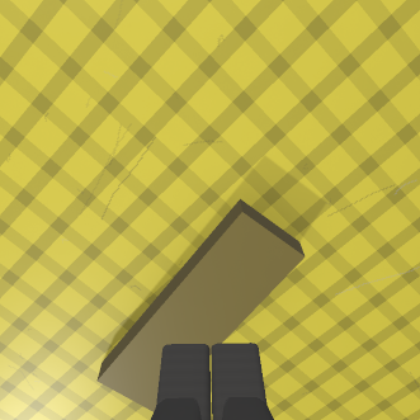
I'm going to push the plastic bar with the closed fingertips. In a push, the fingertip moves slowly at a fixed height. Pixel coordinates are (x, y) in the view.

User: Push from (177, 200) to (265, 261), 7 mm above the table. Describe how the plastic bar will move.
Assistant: It slides, and turns clockwise by about 30° (seen from above).
